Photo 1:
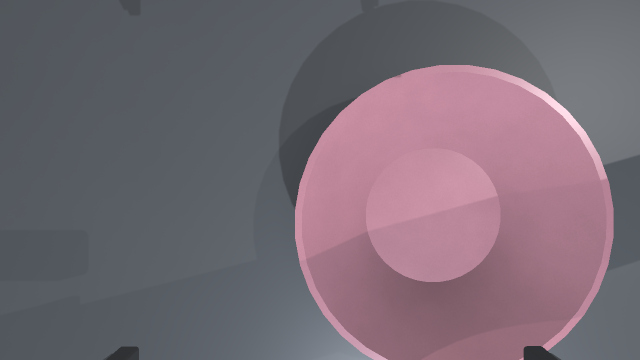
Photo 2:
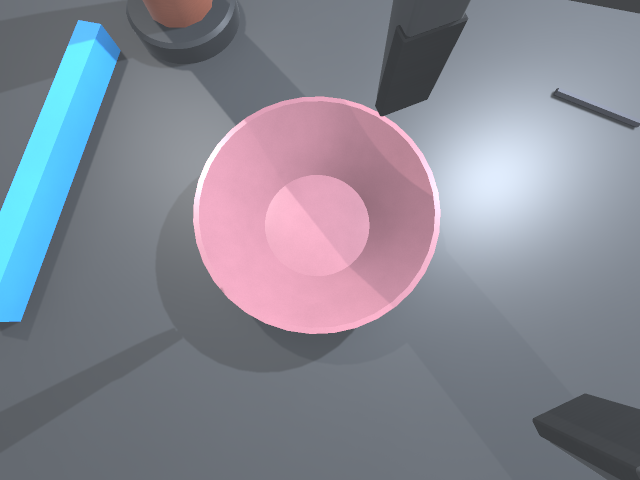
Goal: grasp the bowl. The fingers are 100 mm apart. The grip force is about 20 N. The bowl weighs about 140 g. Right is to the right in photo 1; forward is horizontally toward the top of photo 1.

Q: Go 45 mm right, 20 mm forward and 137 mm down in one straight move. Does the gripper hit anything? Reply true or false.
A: true
